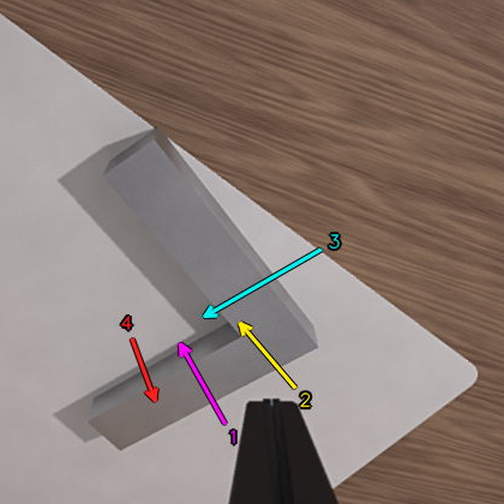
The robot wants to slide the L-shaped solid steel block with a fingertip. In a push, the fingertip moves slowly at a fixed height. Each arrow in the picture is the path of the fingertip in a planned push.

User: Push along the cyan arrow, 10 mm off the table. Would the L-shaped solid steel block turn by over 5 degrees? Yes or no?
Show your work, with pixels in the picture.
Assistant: The push goes from (320, 250) to (205, 316).
In the picture, it goes mostly left.
The center of mass is at (200, 318).
The push's line passes through the center of mass.
Pushing left, through the center of mass, slides it with almost no turn.
Answer: No
